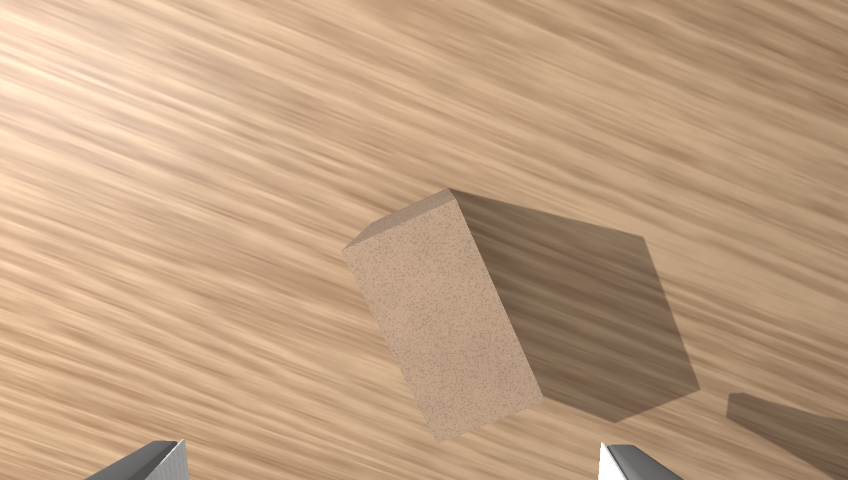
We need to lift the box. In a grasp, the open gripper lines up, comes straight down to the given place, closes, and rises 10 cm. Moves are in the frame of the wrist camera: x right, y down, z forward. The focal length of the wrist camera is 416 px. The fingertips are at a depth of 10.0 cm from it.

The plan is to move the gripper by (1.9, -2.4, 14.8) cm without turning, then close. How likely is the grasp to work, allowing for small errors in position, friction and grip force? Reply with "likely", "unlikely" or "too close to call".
likely

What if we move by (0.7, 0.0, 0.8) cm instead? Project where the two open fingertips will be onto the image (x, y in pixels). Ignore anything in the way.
(234, 448) and (613, 451)

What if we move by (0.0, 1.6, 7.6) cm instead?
(289, 405) and (523, 407)

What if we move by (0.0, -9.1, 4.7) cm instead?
(262, 138) and (542, 136)
